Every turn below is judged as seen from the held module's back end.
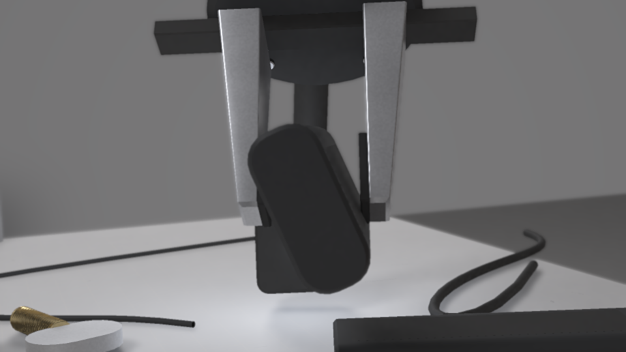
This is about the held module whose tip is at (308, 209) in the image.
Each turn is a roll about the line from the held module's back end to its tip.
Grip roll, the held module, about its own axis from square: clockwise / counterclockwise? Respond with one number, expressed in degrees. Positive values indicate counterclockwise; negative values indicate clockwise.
-23
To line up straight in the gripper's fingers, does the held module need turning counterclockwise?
Yes
